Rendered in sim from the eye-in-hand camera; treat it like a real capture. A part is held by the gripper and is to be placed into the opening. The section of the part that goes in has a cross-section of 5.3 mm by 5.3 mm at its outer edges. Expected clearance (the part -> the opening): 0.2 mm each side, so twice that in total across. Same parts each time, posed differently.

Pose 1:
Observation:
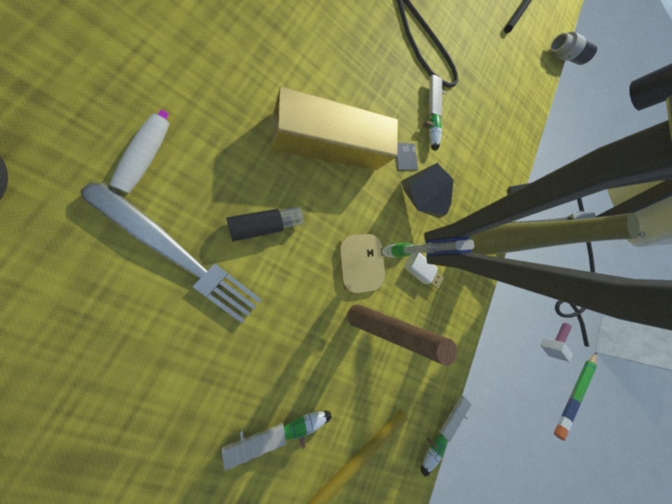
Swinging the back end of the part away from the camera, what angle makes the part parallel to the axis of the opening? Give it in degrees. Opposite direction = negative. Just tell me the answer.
0

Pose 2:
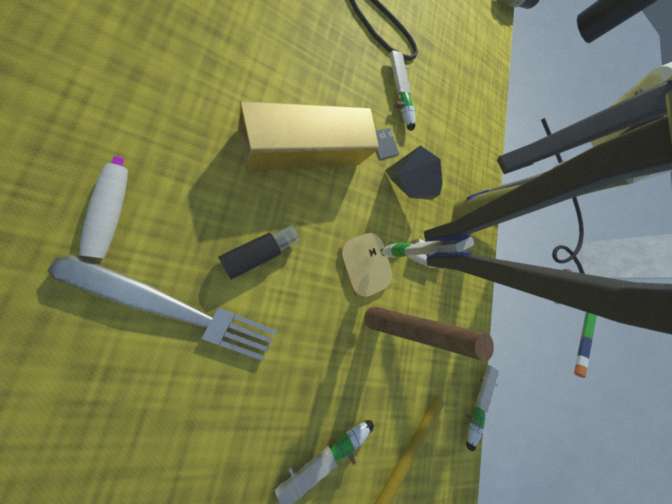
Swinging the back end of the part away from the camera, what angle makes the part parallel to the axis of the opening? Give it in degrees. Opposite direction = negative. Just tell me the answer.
2

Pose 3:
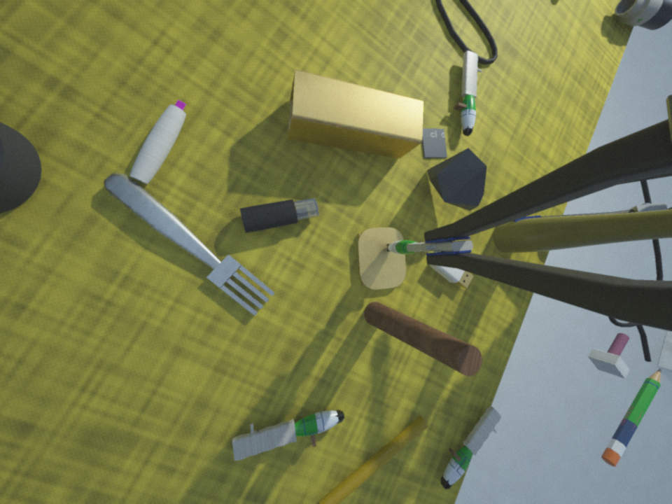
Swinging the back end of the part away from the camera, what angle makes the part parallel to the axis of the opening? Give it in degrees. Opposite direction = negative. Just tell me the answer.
0

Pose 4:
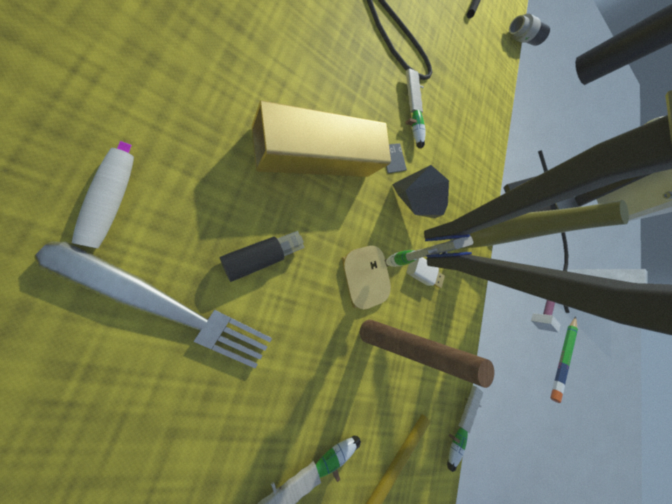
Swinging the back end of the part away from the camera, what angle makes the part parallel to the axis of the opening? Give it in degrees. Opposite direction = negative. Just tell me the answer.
9
